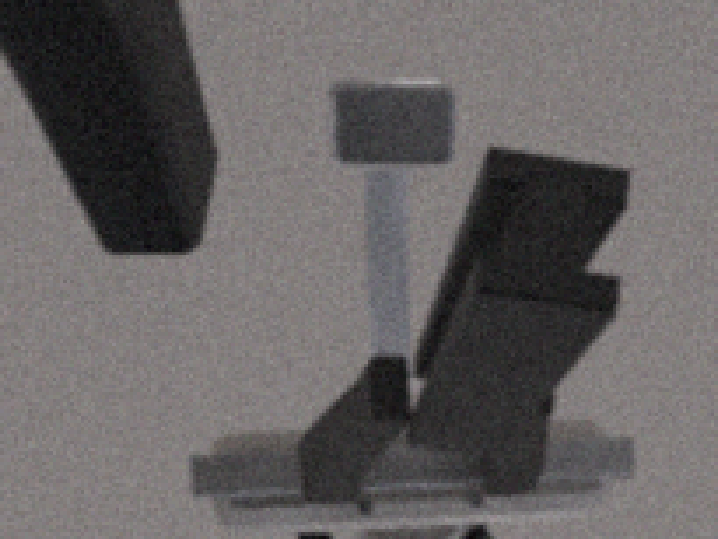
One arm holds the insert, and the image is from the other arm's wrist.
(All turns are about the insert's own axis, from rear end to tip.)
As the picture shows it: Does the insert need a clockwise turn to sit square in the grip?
No

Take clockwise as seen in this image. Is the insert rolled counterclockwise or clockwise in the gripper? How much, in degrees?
10 degrees clockwise

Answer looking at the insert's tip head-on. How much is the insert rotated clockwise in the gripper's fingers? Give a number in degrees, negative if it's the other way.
10
